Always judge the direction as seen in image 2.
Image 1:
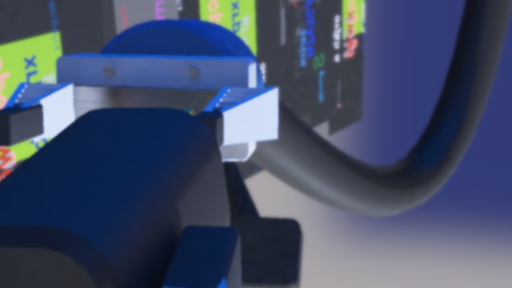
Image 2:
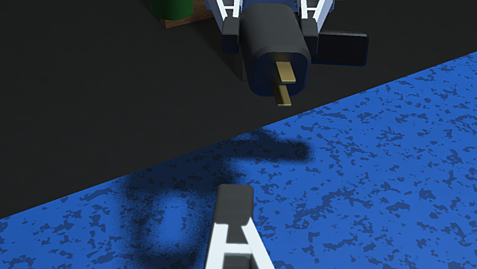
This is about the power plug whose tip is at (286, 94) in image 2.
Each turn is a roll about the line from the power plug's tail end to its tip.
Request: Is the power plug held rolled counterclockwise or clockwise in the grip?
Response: clockwise

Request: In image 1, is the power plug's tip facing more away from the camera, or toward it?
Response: away
